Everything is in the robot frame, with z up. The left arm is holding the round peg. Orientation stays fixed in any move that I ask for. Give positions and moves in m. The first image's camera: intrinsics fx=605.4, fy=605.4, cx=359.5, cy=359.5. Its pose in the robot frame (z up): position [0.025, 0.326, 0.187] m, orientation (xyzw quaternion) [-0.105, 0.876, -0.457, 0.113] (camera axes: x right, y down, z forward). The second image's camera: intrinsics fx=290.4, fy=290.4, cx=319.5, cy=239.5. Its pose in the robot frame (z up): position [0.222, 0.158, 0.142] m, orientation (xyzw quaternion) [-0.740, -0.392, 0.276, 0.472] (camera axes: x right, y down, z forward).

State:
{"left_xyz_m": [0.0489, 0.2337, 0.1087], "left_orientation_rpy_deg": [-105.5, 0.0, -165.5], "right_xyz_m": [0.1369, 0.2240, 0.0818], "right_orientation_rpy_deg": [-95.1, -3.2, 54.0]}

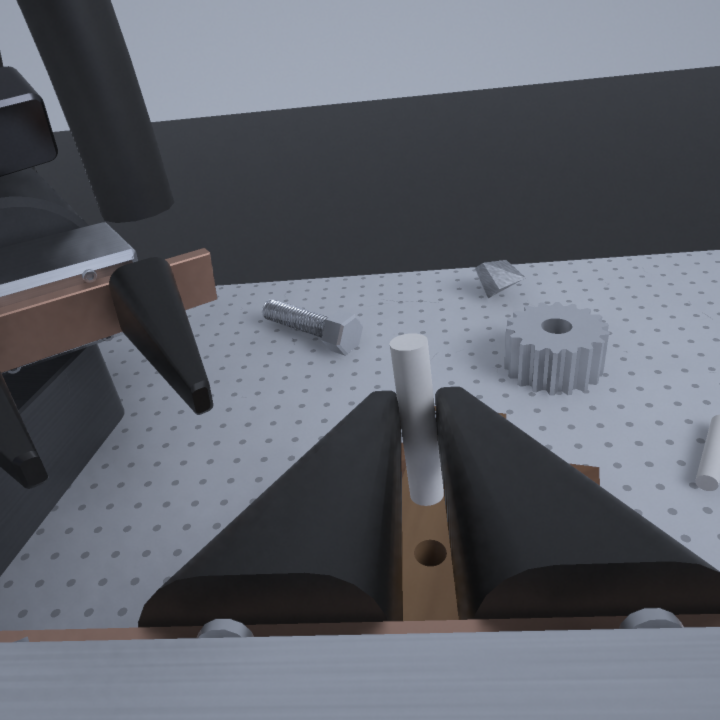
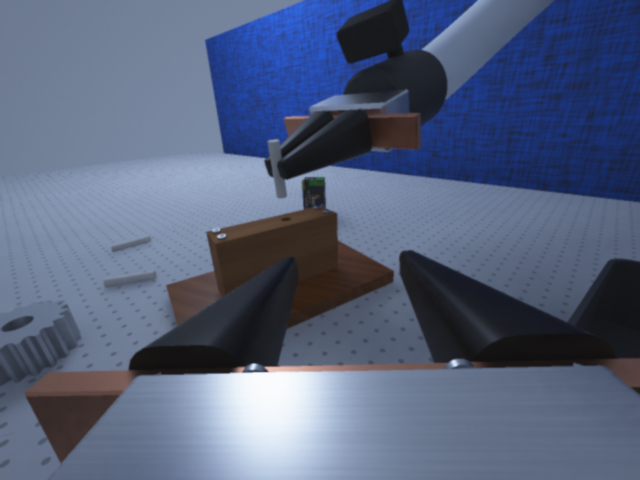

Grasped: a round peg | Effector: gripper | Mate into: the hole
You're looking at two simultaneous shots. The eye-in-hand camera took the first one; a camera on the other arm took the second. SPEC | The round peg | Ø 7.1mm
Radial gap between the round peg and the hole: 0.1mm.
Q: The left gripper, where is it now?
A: [0.0489, 0.2337, 0.1087]

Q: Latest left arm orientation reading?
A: [-105.5, 0.0, -165.5]

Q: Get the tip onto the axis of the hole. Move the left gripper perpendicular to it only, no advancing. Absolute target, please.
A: [0.0485, 0.2354, 0.1087]
